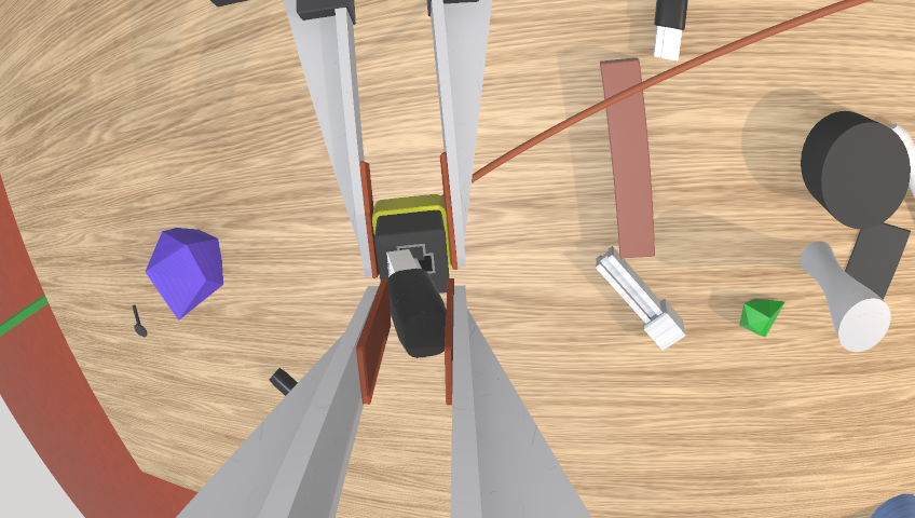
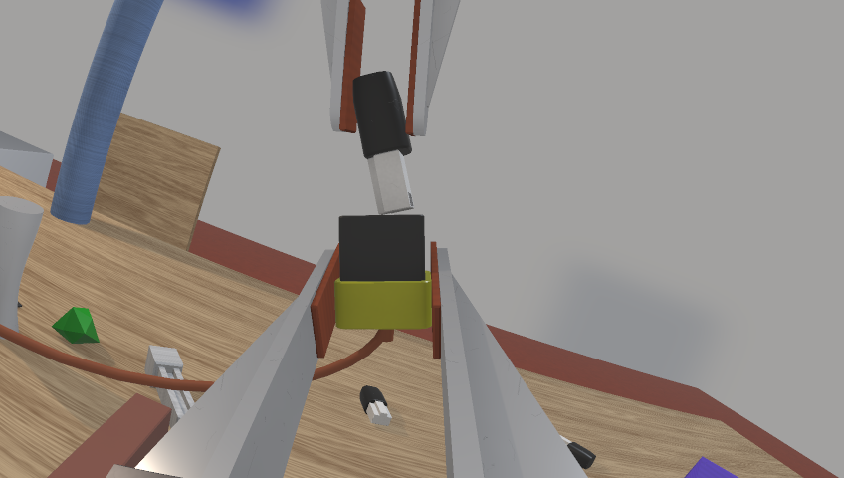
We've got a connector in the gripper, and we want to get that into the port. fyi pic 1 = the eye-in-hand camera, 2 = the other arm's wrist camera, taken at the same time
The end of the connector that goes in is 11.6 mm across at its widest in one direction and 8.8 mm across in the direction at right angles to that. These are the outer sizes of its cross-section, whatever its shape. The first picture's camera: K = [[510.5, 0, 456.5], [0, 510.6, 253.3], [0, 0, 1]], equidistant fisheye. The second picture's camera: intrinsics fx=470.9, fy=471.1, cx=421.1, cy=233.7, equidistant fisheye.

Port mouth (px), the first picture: (413,265)
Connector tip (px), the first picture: (398,267)
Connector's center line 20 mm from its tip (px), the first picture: (412,301)
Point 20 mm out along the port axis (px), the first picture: (414,298)
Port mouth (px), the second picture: (384,215)
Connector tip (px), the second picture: (400,210)
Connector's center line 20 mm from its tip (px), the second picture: (385,137)
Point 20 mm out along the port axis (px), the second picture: (383,140)
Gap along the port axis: 1.2 mm
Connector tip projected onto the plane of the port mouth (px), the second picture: (400,215)
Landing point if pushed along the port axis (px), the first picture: (398,266)

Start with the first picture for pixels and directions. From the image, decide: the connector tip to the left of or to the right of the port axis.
Left

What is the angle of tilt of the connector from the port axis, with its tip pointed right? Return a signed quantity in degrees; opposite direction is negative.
-11

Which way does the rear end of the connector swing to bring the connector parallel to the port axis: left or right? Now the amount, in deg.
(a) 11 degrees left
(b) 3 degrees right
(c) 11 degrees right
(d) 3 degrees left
a

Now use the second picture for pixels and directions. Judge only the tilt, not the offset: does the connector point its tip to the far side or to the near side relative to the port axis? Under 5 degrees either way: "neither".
neither

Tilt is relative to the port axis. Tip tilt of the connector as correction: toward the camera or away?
As correction, the tip should be tilted 2° away from the camera.
